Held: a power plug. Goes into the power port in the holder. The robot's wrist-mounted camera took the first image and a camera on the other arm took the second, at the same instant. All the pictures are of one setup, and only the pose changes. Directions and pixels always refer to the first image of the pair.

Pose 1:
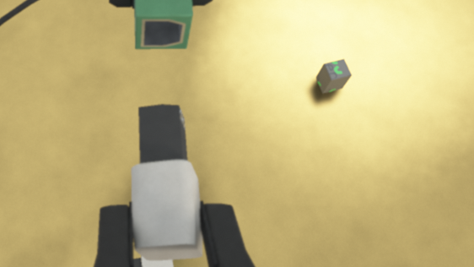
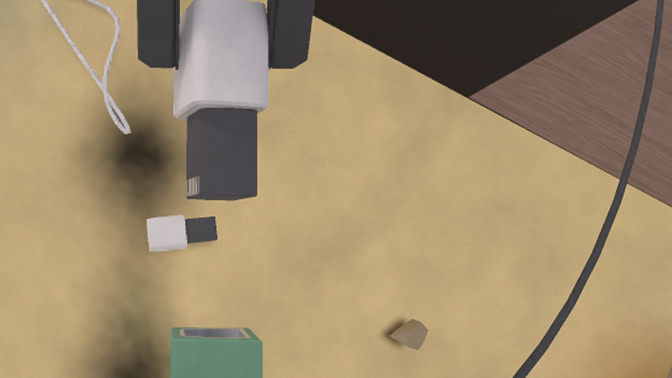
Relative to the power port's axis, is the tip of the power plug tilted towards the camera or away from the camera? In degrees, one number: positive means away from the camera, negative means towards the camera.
0
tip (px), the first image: (162, 113)
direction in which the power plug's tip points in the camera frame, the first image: [-0.02, -0.86, 0.51]

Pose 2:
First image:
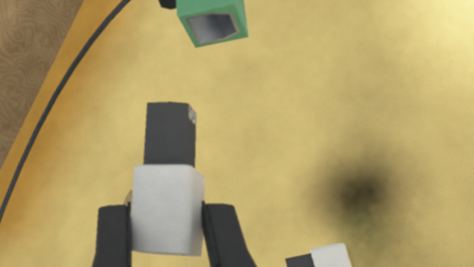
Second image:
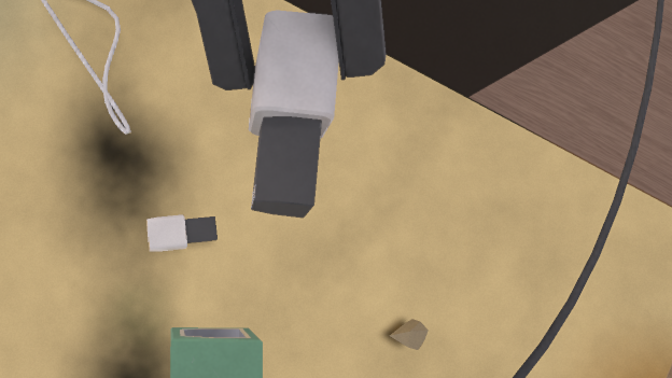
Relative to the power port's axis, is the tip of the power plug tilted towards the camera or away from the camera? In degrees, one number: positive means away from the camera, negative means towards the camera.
-9
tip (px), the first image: (173, 108)
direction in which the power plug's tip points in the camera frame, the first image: [0.06, -0.93, 0.36]

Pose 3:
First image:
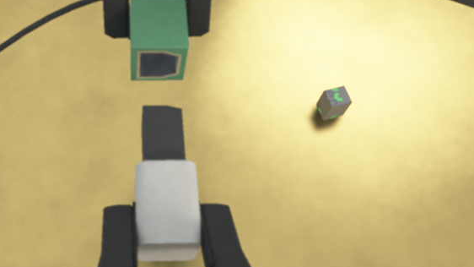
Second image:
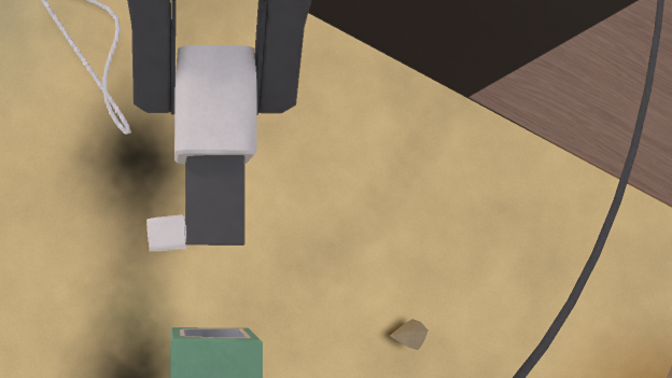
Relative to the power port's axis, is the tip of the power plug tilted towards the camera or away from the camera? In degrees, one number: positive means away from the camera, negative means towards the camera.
0
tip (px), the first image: (161, 115)
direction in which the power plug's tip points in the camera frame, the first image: [-0.02, -0.84, 0.55]

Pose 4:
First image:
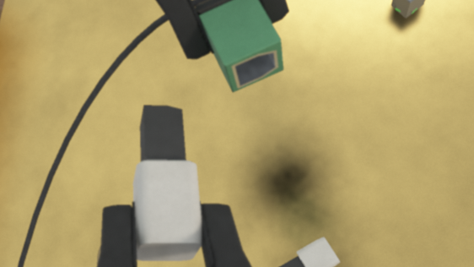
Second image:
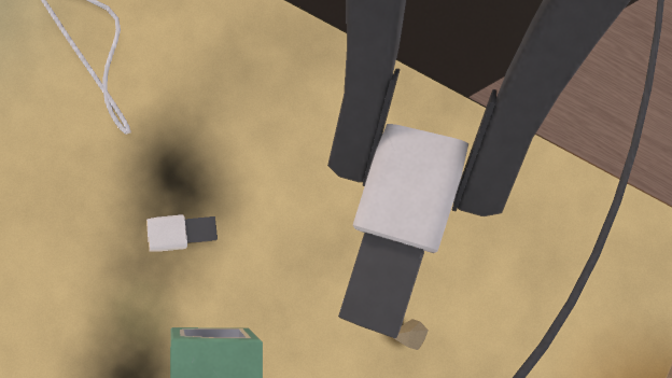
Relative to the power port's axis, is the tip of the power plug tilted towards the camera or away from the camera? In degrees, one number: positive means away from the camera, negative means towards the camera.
+6
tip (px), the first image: (160, 115)
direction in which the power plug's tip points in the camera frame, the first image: [-0.02, -0.84, 0.55]

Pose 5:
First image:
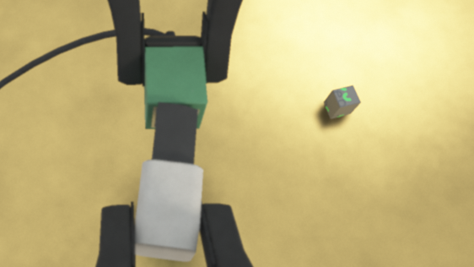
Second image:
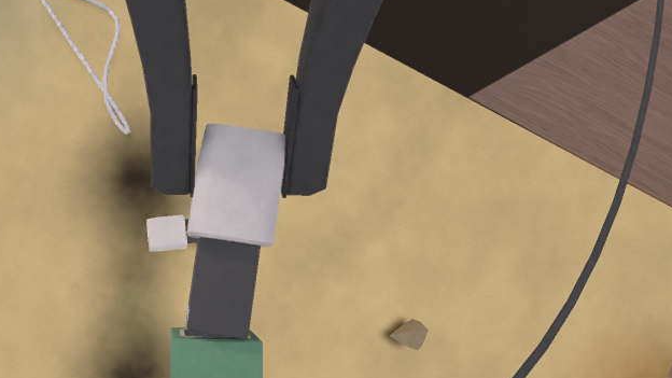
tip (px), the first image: (176, 113)
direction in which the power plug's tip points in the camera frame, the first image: [0.12, -0.87, 0.48]

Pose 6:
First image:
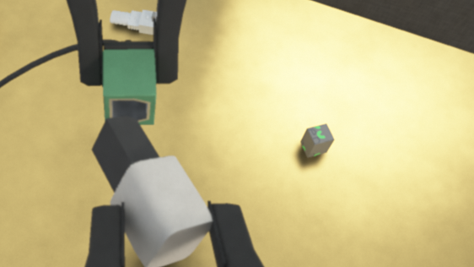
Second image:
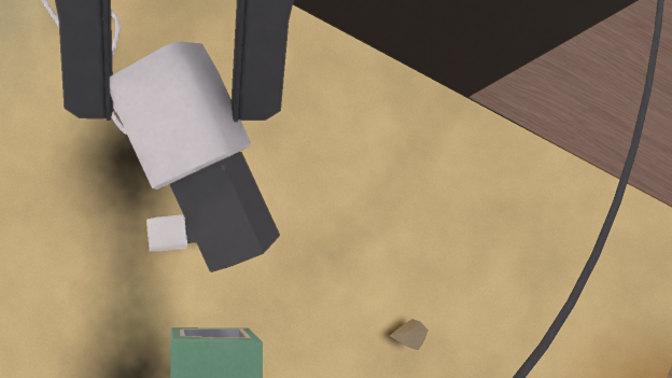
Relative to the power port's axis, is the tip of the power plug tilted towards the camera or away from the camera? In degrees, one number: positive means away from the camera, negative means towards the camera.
+5
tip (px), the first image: (114, 131)
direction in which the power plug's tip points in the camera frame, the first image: [-0.46, -0.67, 0.59]
